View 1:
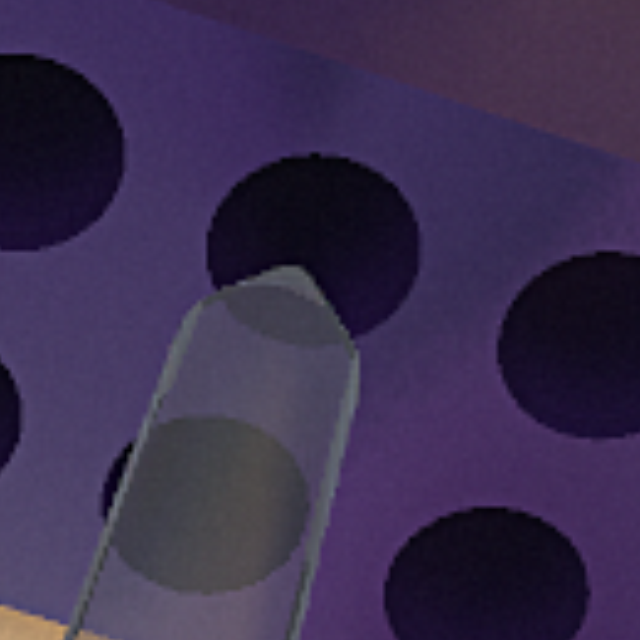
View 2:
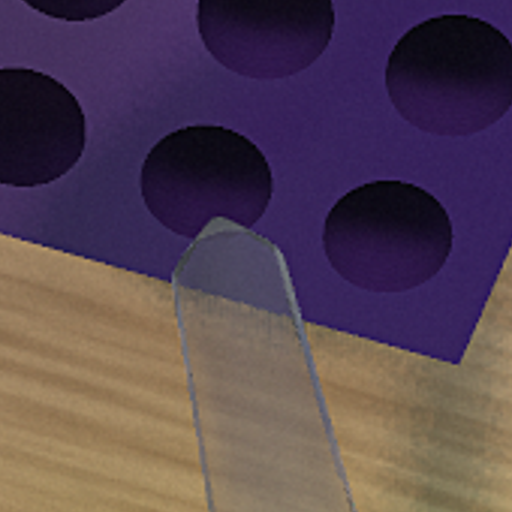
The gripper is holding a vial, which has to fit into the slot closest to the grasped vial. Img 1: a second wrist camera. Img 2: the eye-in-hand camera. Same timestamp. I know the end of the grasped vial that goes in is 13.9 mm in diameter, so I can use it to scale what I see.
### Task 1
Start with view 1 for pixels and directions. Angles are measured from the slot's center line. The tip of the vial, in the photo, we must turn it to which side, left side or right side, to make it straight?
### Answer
left
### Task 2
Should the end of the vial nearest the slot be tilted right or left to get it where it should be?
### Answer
left
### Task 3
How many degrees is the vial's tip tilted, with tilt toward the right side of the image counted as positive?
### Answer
10.7°
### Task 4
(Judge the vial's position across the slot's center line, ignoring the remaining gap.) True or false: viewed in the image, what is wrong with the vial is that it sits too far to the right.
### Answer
False
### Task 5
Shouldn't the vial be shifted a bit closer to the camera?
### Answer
No
